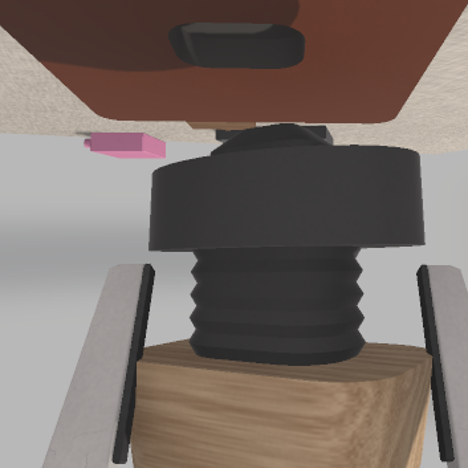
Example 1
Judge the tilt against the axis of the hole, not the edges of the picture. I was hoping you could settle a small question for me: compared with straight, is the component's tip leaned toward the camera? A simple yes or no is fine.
Yes
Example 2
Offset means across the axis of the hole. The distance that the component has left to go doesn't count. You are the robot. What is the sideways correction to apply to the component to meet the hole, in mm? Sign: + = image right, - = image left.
-8.0 mm
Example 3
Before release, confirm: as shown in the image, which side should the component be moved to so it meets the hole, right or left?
Left
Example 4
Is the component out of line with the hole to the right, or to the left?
right
